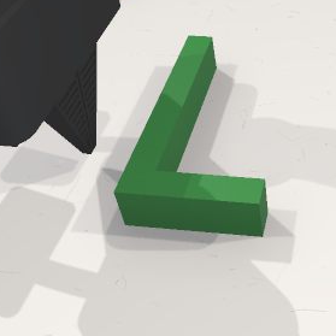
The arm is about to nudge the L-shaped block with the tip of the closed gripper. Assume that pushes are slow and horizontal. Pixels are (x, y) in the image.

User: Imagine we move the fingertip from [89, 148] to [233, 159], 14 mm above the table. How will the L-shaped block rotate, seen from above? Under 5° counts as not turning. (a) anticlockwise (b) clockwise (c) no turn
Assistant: a
